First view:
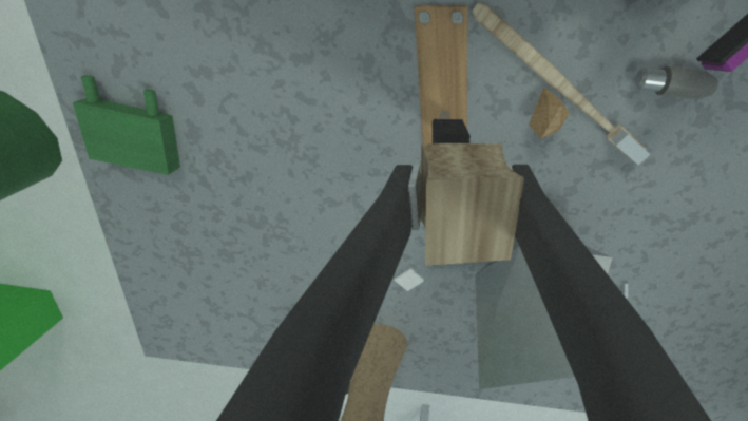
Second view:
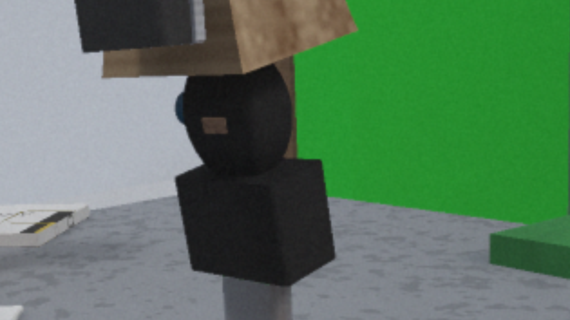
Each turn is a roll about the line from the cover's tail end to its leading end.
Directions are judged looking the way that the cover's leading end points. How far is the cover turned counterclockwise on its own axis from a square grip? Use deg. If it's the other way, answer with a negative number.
-3.9

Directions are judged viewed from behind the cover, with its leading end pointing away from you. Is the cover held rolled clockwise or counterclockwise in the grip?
clockwise

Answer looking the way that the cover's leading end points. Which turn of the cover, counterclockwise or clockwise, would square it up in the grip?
counterclockwise

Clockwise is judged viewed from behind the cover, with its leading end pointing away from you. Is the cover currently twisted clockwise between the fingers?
yes
